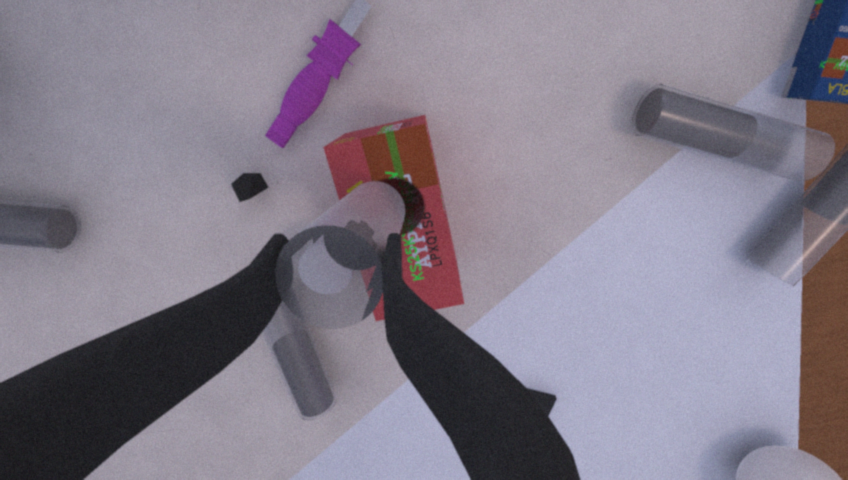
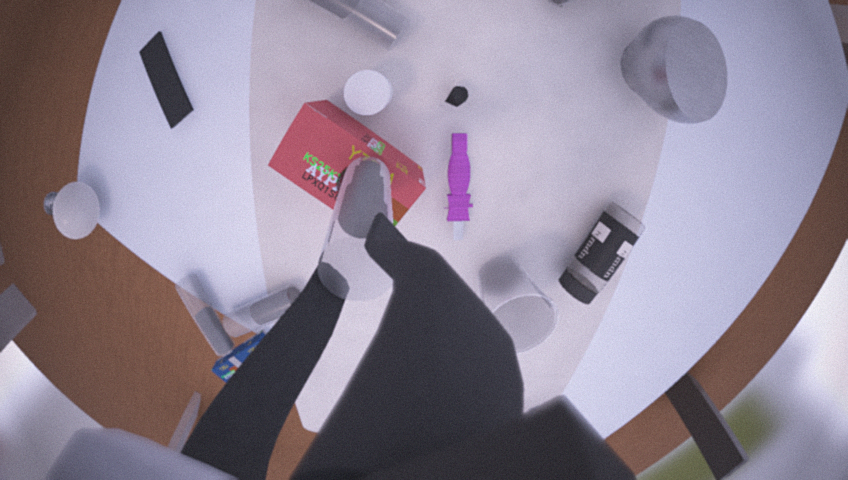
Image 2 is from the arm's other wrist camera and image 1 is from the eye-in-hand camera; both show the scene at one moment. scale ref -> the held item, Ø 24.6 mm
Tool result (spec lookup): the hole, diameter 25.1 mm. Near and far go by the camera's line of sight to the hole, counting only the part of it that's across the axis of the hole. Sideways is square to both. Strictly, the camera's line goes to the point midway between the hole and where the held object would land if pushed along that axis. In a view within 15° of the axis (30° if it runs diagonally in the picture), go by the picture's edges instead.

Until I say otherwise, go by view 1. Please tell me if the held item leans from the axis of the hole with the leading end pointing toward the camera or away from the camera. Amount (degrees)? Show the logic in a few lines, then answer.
If it were straight, the held item would be seen about 17° from end-on
It's seen about 12° from end-on
Its tail end leans 17 - 12 = 5° toward the camera, so its leading end points away from the camera
So: Away, 5°
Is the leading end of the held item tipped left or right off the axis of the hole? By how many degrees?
Right, 2°
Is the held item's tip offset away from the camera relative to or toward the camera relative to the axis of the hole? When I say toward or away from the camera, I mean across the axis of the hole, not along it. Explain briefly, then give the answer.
View 1: leading end at (375, 210), hole at (394, 207)
View 2: leading end at (367, 177), hole at (358, 186)
Let g be the gap along the axis, d the offset away from view 1's camera, and s the offset to the right in view 1
s ≈ -7.2 mm
In view 1 it looks 2.9 mm out along the axis: 0.28 g + 0.96 d + 0.07 s = 2.9
In view 2 it looks -6.7 mm out along the axis: 0.32 g - 0.61 d + 0.72 s = -6.7
Solving: g = 1.3 mm, d = 3.2 mm
So: Away
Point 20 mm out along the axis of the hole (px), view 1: (390, 222)
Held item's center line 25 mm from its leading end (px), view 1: (367, 222)
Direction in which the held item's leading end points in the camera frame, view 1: [0.01, -0.25, 0.97]
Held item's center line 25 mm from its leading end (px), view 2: (365, 195)
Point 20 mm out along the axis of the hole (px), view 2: (352, 198)
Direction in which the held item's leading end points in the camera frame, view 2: [-0.12, -0.51, 0.85]
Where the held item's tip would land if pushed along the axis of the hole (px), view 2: (367, 177)
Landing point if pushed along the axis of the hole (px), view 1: (376, 209)
